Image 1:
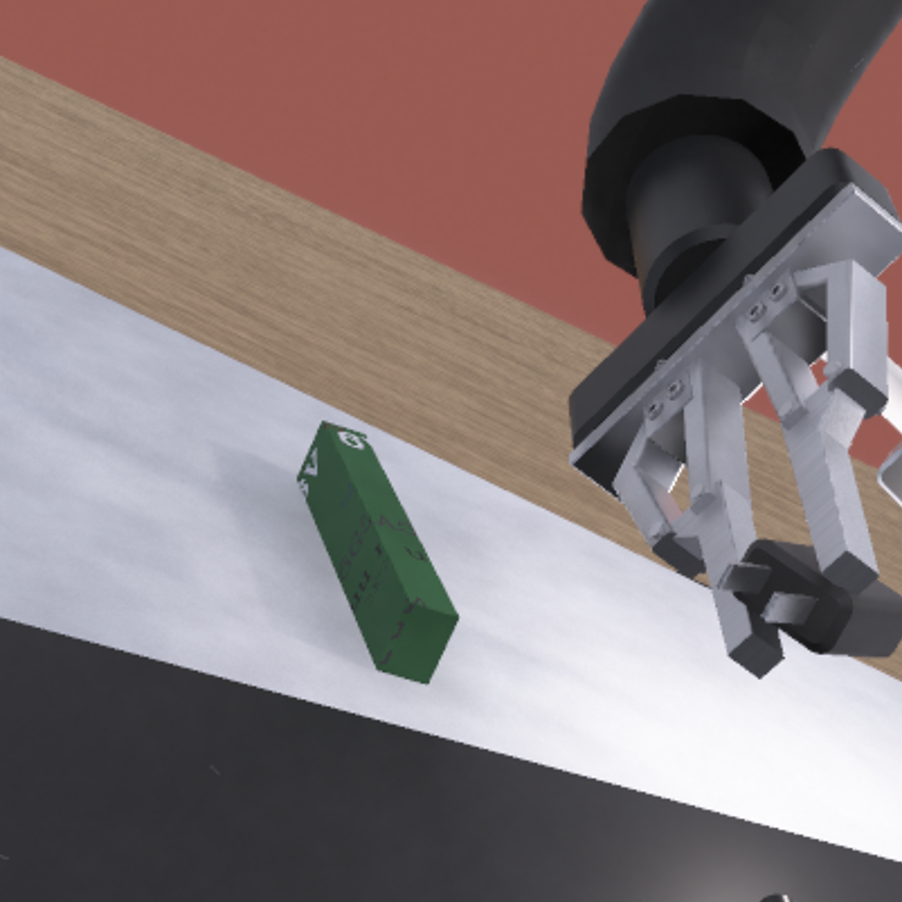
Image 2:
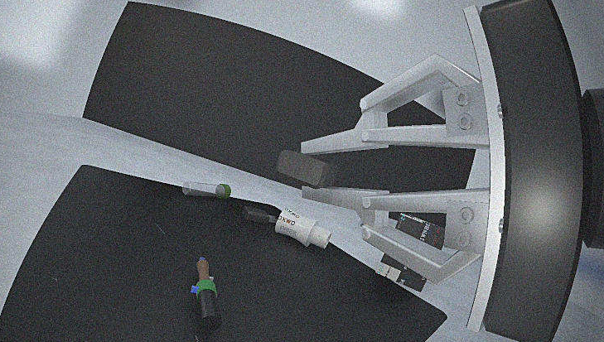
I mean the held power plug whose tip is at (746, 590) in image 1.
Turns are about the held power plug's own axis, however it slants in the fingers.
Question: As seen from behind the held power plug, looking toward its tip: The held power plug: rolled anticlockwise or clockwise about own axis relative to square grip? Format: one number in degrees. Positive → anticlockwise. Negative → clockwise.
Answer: -20
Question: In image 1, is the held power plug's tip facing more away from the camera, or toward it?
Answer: toward
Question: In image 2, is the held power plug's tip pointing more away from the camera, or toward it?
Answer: away
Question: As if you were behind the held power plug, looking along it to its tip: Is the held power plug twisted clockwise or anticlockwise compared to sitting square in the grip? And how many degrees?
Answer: 20 degrees clockwise
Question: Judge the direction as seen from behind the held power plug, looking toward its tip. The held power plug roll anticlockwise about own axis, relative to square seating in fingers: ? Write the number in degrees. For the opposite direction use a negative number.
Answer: -20
